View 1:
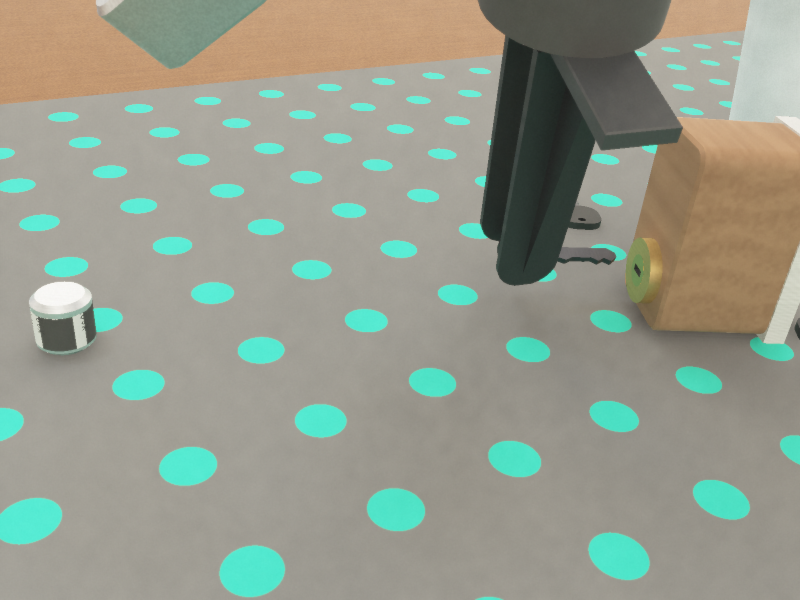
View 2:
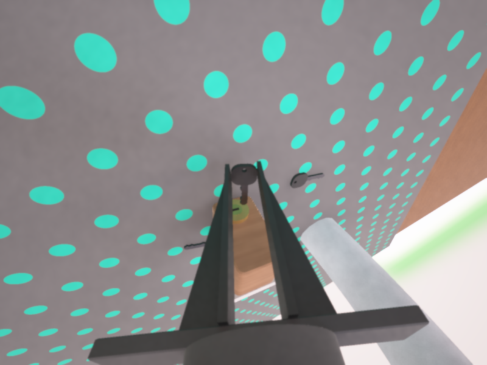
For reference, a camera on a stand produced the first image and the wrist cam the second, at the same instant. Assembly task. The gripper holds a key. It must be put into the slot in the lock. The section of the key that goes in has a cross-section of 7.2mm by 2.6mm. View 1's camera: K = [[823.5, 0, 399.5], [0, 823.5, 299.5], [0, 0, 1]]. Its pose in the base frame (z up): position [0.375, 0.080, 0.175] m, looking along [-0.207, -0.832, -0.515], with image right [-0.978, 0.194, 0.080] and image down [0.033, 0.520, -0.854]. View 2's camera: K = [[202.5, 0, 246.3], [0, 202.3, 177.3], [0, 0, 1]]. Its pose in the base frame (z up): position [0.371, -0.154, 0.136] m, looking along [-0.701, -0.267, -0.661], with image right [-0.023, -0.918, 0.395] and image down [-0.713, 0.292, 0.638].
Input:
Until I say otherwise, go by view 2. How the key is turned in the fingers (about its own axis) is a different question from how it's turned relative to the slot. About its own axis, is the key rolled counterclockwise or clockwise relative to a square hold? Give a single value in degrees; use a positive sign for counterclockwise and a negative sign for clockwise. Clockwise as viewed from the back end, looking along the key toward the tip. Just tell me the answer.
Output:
0

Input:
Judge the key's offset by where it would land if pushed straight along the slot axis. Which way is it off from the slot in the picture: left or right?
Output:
Right

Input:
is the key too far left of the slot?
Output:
no

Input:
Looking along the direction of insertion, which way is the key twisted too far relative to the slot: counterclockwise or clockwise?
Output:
clockwise

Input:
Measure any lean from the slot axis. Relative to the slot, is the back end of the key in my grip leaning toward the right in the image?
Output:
No

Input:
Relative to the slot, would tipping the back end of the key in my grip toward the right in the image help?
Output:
Yes

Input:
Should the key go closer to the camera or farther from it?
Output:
Closer

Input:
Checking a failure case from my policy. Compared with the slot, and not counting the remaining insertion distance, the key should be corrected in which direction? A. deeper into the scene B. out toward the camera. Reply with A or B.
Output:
B

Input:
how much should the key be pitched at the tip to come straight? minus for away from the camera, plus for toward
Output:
+4°
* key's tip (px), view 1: [614, 256]
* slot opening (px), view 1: [637, 270]
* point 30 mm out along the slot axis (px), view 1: [565, 267]
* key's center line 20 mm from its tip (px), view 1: [569, 255]
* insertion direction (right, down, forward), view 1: [1.00, 0.04, 0.09]
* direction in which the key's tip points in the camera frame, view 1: [0.98, 0.01, 0.19]
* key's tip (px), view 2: [243, 204]
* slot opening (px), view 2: [235, 209]
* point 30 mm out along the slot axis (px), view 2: [237, 187]
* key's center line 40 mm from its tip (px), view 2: [244, 173]
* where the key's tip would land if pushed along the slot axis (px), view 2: [242, 209]
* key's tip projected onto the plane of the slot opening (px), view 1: [633, 257]

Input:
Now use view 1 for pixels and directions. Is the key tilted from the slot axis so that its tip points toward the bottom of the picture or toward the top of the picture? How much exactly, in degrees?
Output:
up, 1 degree

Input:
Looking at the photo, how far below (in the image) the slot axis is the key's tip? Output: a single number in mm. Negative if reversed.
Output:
-5.1

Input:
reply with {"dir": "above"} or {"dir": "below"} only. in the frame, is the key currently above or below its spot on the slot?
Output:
{"dir": "above"}
